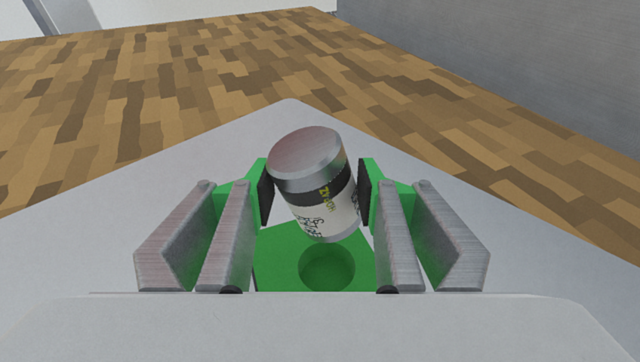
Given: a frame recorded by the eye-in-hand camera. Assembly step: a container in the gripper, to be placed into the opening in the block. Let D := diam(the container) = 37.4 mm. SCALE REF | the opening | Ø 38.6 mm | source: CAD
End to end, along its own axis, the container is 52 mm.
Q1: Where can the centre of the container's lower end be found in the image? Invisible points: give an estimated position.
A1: [332, 217]
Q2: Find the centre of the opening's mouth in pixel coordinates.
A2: [326, 265]
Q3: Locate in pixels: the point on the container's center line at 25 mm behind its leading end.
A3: [319, 188]
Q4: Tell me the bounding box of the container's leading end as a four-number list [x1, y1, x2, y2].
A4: [305, 195, 361, 241]
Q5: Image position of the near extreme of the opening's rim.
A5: [326, 293]
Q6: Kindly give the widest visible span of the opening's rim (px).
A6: 58
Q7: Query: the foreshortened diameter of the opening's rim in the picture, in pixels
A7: 52
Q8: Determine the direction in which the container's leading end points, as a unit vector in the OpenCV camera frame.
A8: [0.31, 0.70, 0.65]
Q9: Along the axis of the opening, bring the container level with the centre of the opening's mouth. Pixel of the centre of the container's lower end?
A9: [331, 256]
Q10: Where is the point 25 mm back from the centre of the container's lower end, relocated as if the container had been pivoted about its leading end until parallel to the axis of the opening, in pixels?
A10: [333, 186]
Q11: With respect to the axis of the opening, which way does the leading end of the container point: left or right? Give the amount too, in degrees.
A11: 17° right
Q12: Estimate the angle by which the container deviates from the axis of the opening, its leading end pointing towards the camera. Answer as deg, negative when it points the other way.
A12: -1
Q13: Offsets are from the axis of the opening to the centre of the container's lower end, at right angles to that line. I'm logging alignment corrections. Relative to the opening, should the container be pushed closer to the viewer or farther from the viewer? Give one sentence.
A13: It should be pushed closer to the viewer.
